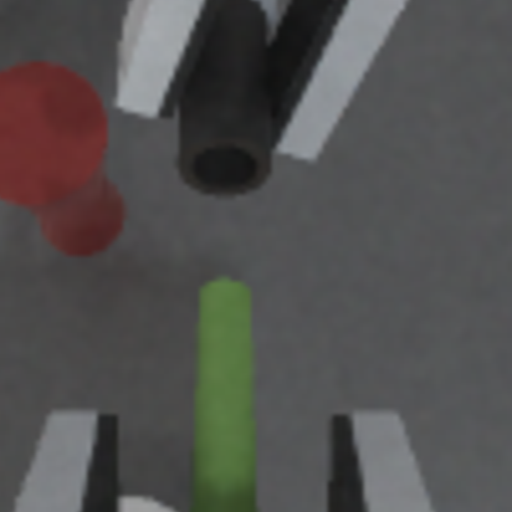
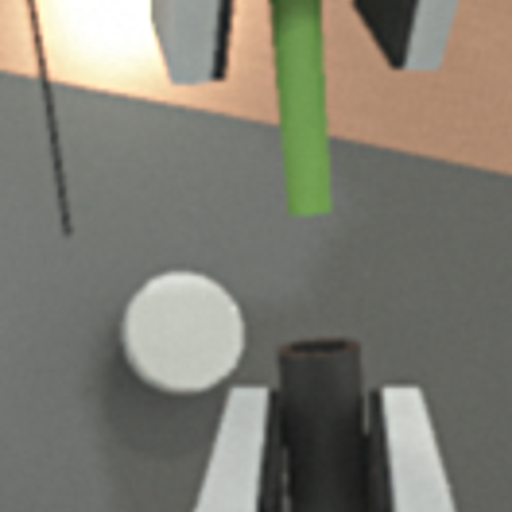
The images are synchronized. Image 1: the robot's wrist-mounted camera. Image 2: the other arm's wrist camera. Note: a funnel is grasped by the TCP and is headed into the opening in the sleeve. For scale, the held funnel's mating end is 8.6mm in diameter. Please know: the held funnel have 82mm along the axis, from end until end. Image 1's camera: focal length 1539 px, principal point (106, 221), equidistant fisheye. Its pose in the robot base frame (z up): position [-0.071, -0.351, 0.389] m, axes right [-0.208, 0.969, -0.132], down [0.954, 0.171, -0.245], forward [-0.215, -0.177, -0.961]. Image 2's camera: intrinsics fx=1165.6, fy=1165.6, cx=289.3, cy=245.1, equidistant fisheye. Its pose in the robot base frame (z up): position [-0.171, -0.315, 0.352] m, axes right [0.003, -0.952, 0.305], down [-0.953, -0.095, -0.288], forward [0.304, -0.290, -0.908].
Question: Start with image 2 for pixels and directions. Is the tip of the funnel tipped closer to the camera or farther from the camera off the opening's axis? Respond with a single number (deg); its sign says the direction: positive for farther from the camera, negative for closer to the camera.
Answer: 0
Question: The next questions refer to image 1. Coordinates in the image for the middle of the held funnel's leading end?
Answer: (224, 294)
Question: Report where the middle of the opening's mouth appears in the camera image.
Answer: (224, 167)
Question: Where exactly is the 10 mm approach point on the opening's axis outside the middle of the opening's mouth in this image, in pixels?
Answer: (224, 223)
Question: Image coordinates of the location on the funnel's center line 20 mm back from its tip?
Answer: (224, 423)
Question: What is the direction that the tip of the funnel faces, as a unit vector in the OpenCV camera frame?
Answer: [0.05, -0.80, 0.60]
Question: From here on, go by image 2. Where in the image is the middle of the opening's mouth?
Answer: (318, 347)
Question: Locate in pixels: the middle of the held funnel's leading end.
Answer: (309, 212)
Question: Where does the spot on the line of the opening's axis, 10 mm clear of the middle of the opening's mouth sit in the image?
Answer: (314, 286)
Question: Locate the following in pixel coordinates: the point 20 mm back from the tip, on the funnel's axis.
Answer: (300, 86)
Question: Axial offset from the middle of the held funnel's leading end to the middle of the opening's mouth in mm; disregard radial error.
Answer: 22 mm
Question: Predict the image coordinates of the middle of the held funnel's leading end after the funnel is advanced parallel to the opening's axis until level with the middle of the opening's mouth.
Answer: (318, 347)
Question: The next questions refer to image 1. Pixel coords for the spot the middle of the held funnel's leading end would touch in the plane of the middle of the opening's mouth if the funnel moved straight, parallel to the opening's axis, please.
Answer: (224, 167)
